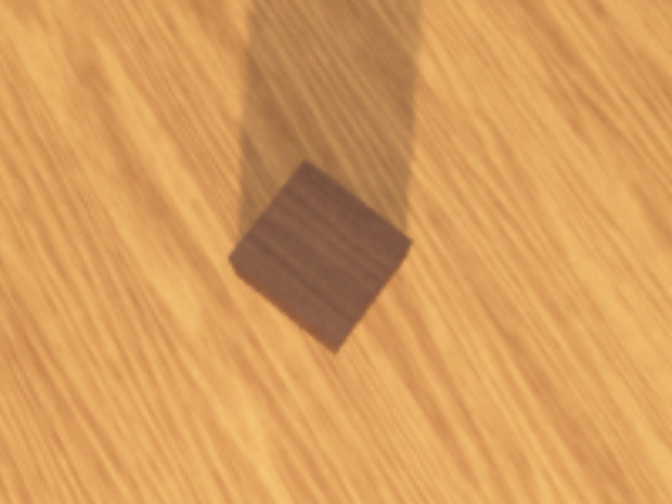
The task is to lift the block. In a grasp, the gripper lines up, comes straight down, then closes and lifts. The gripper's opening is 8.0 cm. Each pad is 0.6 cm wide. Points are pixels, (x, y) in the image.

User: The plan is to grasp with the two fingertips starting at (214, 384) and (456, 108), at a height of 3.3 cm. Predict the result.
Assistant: The fingers miss it, and close on air.
